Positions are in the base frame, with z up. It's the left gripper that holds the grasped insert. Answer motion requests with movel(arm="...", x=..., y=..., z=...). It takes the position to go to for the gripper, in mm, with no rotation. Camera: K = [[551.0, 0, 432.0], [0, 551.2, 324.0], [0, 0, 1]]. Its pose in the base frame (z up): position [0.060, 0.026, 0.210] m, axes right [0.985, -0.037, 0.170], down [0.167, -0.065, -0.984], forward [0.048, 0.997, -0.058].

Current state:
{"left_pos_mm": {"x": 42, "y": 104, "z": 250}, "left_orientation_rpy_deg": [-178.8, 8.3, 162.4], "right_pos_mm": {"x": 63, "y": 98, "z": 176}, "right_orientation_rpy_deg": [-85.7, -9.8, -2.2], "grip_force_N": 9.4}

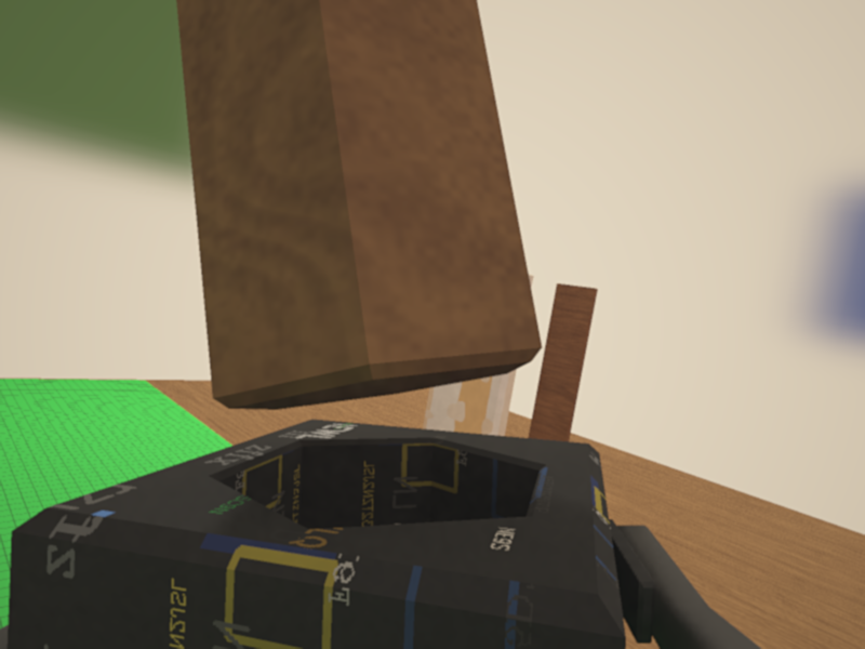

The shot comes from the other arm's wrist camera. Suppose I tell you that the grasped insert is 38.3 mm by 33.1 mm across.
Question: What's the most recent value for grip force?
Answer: 9.4 N
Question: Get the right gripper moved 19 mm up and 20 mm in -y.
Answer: movel(arm="right", x=63, y=78, z=195)
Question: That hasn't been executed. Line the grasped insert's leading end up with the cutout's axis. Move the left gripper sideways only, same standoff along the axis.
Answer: movel(arm="left", x=43, y=106, z=250)
